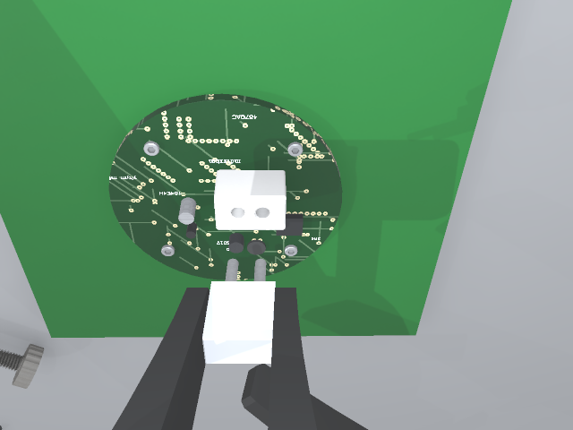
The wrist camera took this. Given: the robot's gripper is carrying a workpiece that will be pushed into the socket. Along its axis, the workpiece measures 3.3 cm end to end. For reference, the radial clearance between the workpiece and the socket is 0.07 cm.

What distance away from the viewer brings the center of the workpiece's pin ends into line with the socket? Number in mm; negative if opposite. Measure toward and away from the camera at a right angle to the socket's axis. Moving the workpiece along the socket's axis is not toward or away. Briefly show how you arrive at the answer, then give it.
Tip at (246,262), socket at (250,213)
Gap along the axis ≈ 23.3 mm
Pushed straight in, it lands at (248,210)
Its miss has a component of 3.3 px toward the viewer
Scale that way ≈ 2.35 px/mm
Offset = 3.3 / 2.35 = 1.4 mm
Final answer: +1.4
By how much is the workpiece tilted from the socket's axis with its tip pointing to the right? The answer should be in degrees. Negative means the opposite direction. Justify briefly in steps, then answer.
Tip at (246,262)
30 mm back along its center line: (239,341)
If it were straight, that would be at (243,349)
The difference has a component of 4.1 px to the left
At about 4.05 px/mm, that's 4.1 / 4.05 = 1.0 mm
Its tail end leans asin(1.0 / 30) = 2° that way, so its tip points to the right
Final answer: +2
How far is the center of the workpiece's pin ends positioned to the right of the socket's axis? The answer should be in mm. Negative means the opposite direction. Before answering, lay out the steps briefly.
Tip at (246,262), socket at (250,213)
Gap along the axis ≈ 23.3 mm
Pushed straight in, it lands at (248,210)
Its miss has a component of 1.7 px to the left
Scale that way ≈ 3.11 px/mm
Offset = 1.7 / 3.11 = 0.5 mm
Final answer: -0.5
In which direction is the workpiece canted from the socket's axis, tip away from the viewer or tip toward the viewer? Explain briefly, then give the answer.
If it were straight, the workpiece would be seen about 46° from end-on
It's seen about 40° from end-on
Its tail end leans 46 - 40 = 6° toward the viewer, so its tip points away from the viewer
Final answer: Away
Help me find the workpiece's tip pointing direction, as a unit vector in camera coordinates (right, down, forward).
[0.00, -0.58, 0.82]
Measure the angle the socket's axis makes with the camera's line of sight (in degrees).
41°
